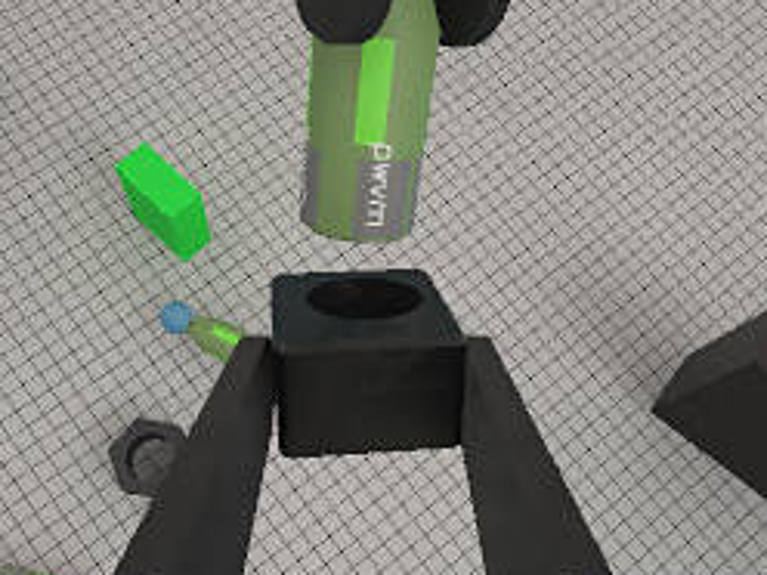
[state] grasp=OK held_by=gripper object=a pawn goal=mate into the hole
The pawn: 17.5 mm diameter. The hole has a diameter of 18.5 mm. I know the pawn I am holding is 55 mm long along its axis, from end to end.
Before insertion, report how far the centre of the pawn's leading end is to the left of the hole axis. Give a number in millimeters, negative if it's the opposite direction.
1.3

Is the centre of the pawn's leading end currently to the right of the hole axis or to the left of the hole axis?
left

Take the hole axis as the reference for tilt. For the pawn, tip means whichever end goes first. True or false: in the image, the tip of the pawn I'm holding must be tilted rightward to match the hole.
True

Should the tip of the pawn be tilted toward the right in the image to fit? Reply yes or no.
yes

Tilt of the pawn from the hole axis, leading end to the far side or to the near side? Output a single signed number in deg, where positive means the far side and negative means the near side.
2

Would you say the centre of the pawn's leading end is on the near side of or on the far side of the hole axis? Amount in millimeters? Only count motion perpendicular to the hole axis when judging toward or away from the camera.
far side, 1.1 mm

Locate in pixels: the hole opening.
(364, 297)

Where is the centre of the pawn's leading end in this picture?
(356, 224)

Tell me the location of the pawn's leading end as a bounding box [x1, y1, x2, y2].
[302, 207, 409, 243]

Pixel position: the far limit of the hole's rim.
(364, 277)

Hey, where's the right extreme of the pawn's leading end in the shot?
(409, 229)

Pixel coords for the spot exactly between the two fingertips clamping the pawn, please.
(388, 39)

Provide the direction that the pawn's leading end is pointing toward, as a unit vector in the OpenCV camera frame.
[-0.11, 0.89, 0.45]

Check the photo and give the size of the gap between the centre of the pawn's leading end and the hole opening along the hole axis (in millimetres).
11.4 mm

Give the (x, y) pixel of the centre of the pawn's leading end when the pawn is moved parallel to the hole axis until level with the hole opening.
(356, 294)
